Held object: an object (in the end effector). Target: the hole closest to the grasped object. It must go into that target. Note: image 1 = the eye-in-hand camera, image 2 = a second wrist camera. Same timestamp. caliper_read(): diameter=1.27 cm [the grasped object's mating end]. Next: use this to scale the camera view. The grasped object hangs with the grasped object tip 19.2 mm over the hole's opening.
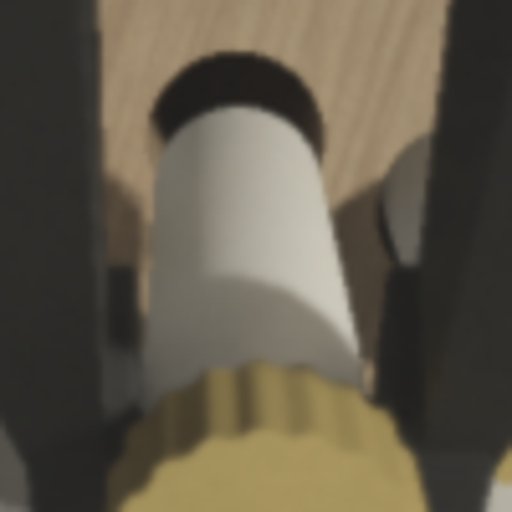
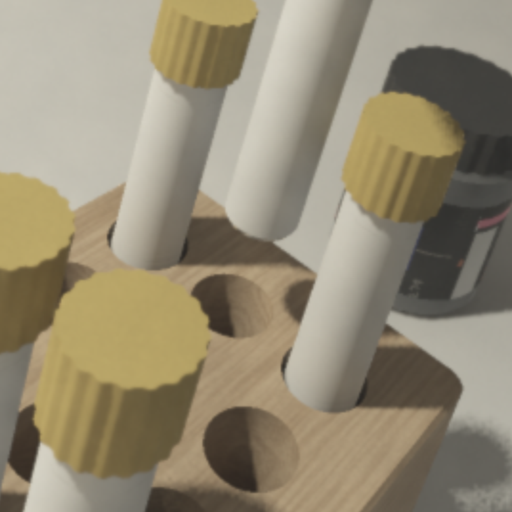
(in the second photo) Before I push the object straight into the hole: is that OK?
Yes. It's lined up and straight, so push it straight in.
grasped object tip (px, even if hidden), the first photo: [237, 188]
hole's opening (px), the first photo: [235, 139]
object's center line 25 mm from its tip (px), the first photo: [243, 264]
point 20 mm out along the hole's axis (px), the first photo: [241, 190]
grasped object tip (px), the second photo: [260, 217]
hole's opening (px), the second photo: [232, 304]
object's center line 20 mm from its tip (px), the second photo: [291, 118]
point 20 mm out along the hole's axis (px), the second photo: [260, 212]
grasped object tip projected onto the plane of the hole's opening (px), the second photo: [233, 305]
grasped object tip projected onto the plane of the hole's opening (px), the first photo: [232, 139]
